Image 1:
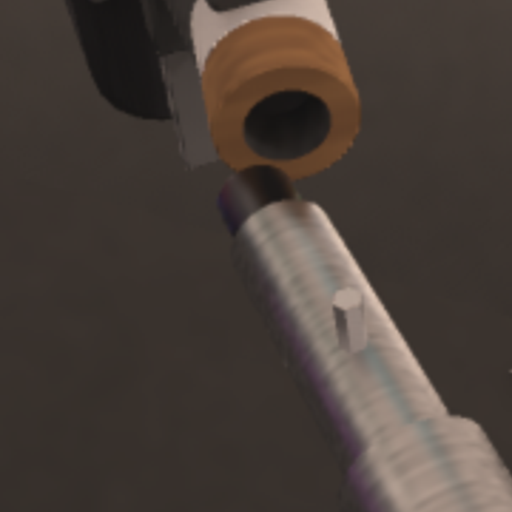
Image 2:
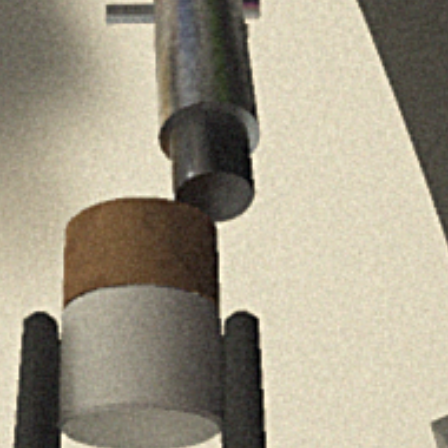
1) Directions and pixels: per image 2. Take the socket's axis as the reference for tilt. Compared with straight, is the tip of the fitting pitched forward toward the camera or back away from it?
The tip is pitched forward toward the camera.
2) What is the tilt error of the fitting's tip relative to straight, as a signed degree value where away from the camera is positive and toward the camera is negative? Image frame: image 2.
-11°
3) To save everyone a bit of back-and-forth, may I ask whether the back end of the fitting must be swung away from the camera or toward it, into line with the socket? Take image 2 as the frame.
Toward
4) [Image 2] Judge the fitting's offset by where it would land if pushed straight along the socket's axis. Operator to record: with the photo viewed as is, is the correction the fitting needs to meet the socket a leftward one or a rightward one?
Leftward
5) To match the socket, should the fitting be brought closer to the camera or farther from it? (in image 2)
Farther
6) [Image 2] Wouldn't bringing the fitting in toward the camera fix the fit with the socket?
No
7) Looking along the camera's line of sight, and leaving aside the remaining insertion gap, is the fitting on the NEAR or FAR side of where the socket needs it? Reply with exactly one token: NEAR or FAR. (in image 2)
NEAR
